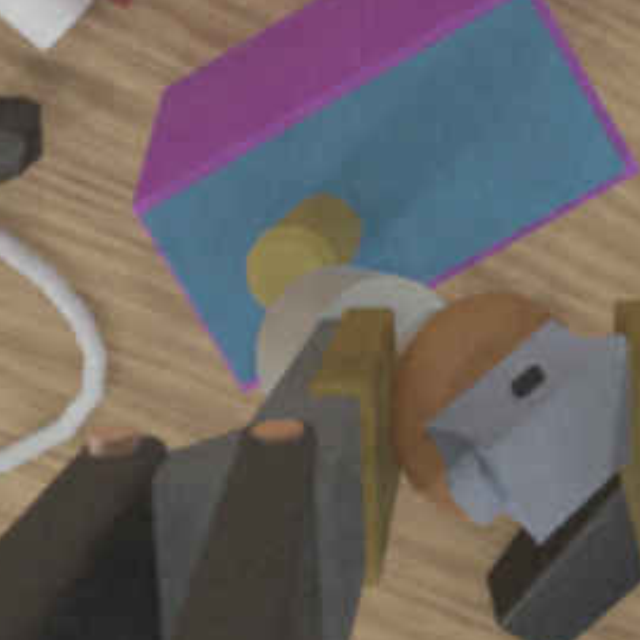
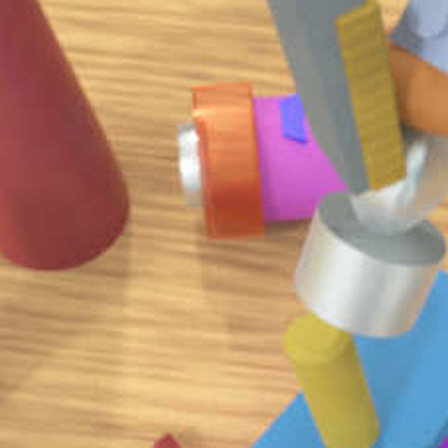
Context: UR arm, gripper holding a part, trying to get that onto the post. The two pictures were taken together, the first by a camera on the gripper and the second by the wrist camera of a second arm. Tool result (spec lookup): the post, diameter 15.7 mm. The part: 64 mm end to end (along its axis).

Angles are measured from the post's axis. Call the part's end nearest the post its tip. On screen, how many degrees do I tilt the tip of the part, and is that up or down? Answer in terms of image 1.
4°, up
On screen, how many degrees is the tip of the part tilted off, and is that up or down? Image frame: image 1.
4°, down
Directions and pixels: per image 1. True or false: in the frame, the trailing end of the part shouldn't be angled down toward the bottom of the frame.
False
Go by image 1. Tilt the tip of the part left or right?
Right
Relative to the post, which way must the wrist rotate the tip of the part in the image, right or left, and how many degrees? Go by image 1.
Right, 33 degrees
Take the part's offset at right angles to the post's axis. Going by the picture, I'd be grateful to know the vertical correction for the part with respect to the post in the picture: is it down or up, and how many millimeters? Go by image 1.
Up, 9.0 mm
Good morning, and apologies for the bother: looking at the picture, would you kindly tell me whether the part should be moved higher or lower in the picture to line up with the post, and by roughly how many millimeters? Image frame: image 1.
Higher, by 9.0 mm
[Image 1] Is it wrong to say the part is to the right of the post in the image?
No
